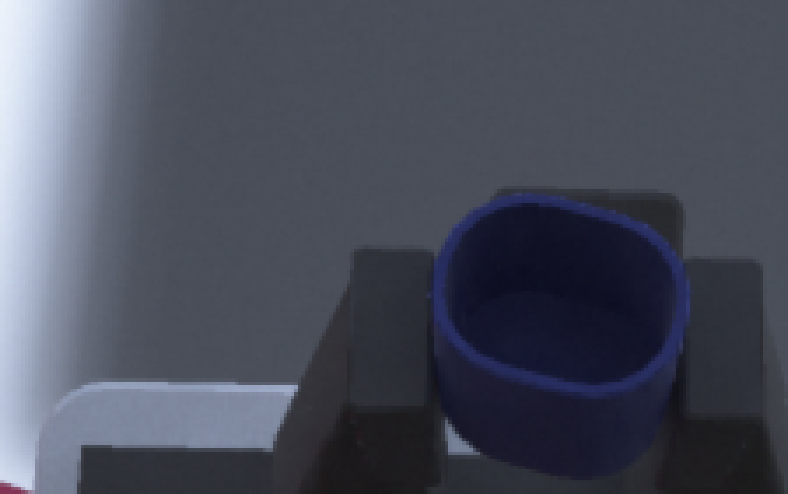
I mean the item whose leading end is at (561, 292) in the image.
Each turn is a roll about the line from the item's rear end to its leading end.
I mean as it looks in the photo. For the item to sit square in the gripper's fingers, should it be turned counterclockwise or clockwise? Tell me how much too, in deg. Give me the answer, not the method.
15.0° counterclockwise

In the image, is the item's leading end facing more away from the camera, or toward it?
toward

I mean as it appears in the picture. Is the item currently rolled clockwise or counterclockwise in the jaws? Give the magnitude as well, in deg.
15.0° clockwise
